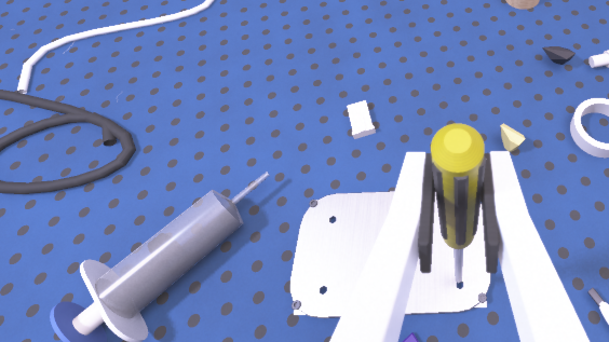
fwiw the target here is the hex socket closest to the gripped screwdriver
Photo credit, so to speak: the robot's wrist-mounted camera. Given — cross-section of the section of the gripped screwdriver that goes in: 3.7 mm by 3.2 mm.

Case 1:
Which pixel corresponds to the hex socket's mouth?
(459, 284)

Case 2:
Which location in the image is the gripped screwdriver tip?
(458, 278)

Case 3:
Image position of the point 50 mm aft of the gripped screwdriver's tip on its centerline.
(458, 253)

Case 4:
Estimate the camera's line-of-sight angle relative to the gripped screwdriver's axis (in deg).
10°

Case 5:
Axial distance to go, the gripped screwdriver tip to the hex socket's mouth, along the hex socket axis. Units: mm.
Hard to tell when looking along the axis: about 0 to 17 mm. A look from the side would settle it.

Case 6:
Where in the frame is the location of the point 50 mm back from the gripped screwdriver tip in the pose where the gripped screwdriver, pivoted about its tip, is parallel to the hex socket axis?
(458, 253)

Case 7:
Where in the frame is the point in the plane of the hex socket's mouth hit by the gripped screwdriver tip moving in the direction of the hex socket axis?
(458, 281)

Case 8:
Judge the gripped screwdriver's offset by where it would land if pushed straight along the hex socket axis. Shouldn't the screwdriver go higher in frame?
No

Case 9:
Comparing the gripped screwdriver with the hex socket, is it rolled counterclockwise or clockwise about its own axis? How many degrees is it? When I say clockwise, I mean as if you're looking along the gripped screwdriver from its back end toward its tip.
Can't tell exactly from this view: somewhere between 16° clockwise and 18° counterclockwise. A closer look or another angle would help.

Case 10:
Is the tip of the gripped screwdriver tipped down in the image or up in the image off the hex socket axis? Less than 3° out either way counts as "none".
none
